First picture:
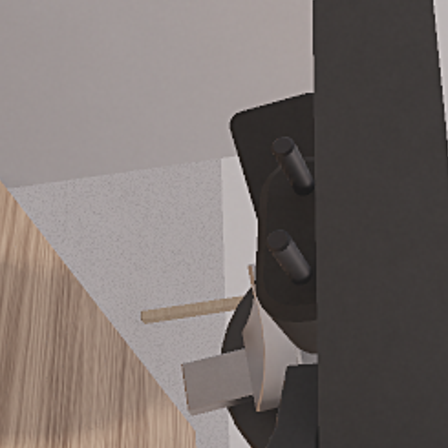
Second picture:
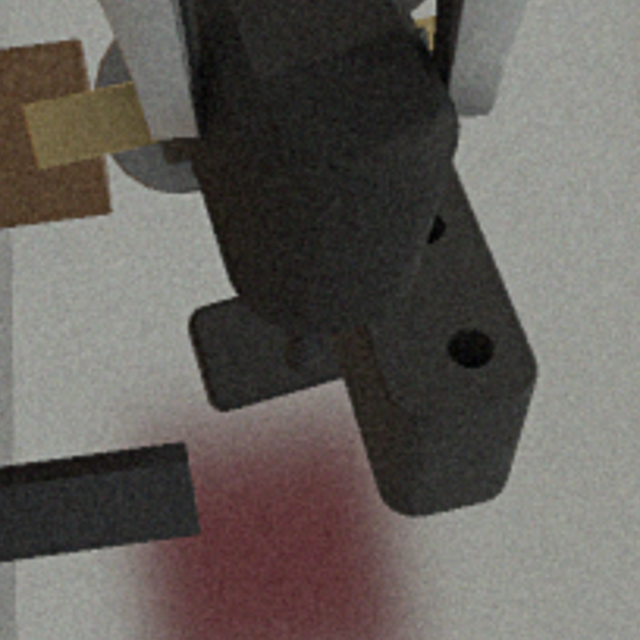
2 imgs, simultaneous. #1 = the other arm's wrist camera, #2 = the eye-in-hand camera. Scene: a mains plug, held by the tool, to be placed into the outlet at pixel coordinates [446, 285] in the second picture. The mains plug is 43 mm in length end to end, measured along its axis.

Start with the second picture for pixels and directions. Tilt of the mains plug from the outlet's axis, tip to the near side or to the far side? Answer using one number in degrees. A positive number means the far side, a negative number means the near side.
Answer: -1
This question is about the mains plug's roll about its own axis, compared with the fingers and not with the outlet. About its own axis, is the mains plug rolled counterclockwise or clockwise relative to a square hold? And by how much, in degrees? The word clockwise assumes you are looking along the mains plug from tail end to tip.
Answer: counterclockwise, 14 degrees
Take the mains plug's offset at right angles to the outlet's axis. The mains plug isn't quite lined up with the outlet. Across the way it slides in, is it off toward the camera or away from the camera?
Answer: toward
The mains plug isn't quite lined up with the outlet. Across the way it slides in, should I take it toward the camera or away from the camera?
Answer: away
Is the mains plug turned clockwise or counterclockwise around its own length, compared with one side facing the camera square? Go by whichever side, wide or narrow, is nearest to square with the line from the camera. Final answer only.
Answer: counterclockwise
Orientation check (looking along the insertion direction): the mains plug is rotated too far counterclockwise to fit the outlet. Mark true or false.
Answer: True
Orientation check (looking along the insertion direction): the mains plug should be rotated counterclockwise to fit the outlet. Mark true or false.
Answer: False
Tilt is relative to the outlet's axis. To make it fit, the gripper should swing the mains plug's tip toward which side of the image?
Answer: Right
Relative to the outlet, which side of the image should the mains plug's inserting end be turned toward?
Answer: Right
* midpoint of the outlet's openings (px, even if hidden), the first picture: (395,165)
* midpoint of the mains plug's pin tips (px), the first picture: (279,191)
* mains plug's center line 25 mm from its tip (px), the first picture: (313,246)
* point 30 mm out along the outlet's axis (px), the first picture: (397,239)
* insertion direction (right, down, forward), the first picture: [0.01, -0.49, -0.87]
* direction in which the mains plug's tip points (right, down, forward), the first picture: [-0.13, -0.45, -0.88]
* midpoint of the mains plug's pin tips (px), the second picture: (279,294)
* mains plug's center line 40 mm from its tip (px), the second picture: (318,54)
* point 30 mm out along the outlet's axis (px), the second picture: (468,122)
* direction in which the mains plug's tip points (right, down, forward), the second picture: [-0.05, 0.53, 0.85]
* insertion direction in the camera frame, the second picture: [0.09, 0.52, 0.85]
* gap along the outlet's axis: 3.0 mm
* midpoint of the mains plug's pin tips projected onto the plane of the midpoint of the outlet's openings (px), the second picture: (280,307)
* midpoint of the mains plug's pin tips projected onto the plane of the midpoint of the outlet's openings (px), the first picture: (277,182)
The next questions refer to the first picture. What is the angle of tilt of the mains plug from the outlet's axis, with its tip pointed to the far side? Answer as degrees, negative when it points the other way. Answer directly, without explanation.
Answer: 0
